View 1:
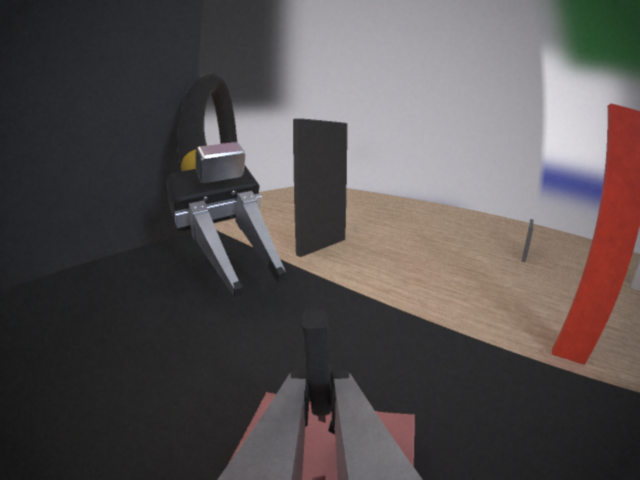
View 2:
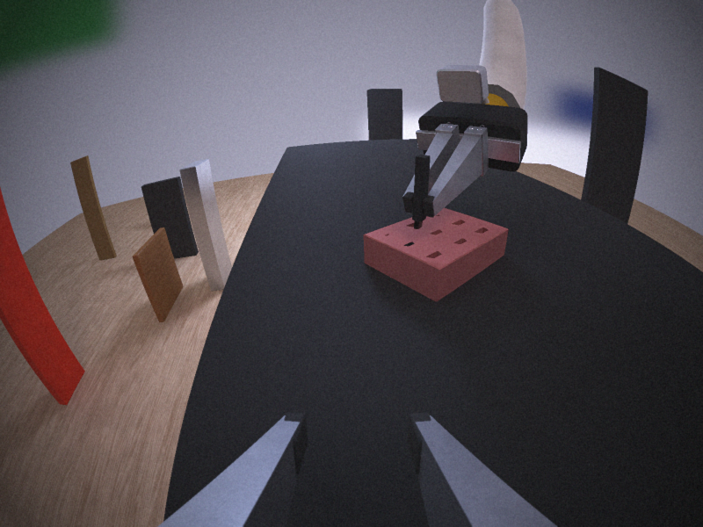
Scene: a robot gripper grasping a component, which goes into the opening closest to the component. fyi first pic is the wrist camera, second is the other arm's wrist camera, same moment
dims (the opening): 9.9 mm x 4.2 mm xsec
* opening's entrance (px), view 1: x=333, y=426
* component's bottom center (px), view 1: x=321, y=415
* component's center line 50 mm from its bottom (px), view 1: x=315, y=330
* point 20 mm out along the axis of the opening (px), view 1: x=334, y=403
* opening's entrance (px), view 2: x=409, y=244
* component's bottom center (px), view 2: x=418, y=227
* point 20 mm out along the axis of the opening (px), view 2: x=410, y=220
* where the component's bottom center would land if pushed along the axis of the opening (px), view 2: x=417, y=244
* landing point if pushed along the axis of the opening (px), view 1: x=321, y=430
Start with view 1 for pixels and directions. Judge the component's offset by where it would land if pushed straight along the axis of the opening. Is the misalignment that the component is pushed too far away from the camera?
No
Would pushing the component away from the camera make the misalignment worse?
No
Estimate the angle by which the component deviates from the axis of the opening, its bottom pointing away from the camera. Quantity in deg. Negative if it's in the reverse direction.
-1
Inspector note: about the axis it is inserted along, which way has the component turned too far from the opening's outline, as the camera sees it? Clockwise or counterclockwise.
counterclockwise
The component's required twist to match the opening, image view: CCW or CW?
CW
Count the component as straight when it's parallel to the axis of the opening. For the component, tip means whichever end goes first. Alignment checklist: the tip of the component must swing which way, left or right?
left
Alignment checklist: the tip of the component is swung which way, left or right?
right
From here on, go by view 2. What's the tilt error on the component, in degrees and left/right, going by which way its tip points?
2° left
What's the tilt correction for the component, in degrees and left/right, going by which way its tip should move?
2° right
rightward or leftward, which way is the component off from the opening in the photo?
rightward
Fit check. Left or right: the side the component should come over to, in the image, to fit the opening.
Left
